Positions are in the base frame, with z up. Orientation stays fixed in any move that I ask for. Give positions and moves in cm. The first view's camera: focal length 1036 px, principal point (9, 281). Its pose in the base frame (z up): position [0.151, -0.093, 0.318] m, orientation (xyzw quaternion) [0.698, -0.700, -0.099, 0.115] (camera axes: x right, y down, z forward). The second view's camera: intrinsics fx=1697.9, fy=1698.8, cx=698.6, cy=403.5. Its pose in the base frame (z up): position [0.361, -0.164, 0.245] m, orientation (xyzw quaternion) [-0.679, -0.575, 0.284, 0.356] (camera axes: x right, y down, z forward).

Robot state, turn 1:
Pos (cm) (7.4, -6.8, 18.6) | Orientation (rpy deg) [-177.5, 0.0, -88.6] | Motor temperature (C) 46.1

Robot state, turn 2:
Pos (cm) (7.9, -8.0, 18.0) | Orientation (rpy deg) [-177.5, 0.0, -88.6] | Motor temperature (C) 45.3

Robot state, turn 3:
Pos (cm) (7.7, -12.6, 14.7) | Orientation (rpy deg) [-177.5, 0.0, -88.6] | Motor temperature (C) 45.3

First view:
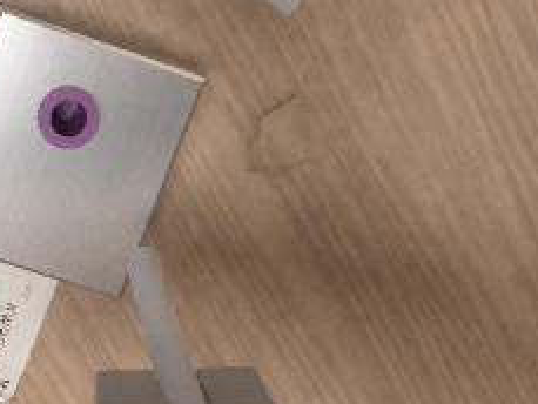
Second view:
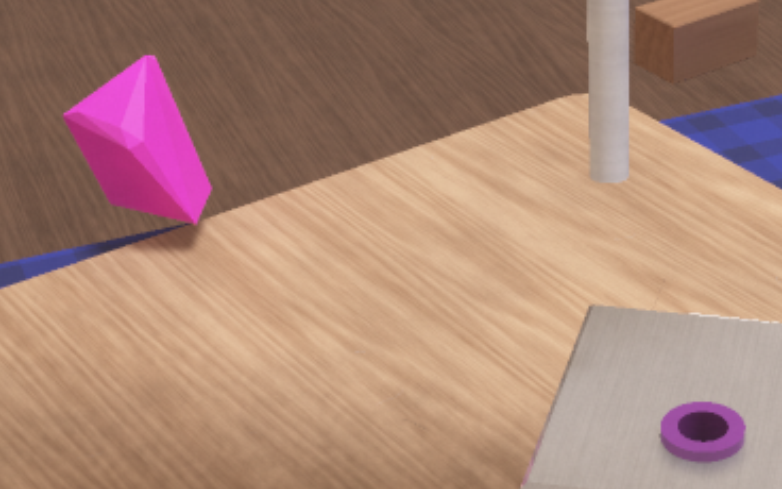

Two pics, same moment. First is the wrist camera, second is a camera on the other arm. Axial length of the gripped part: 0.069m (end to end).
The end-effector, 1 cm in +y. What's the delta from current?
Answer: (0.0, 1.0, 0.0)
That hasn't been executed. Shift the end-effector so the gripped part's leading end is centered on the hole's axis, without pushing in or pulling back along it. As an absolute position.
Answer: (10.3, -11.2, 14.7)
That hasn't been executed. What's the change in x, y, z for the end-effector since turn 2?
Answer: (-0.2, -4.6, -3.3)
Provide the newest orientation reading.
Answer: [-177.5, 0.0, -88.6]
